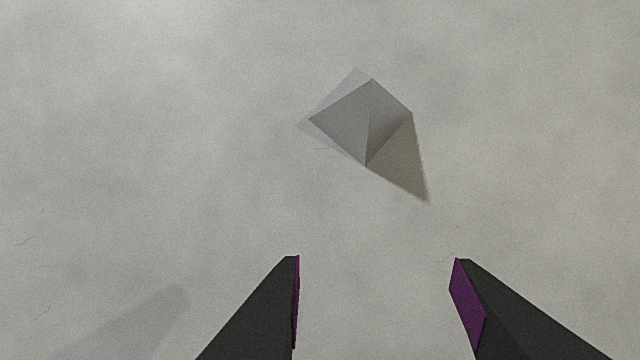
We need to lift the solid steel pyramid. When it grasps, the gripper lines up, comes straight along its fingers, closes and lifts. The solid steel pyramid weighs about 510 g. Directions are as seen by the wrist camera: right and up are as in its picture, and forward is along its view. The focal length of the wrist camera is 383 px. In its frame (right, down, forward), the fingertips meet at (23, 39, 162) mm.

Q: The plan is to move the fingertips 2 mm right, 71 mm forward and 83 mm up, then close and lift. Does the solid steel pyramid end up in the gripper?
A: No

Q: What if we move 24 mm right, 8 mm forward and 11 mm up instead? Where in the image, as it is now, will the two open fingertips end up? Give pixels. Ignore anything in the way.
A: (354, 242) and (499, 244)

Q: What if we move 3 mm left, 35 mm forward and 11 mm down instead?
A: (298, 276) and (422, 278)
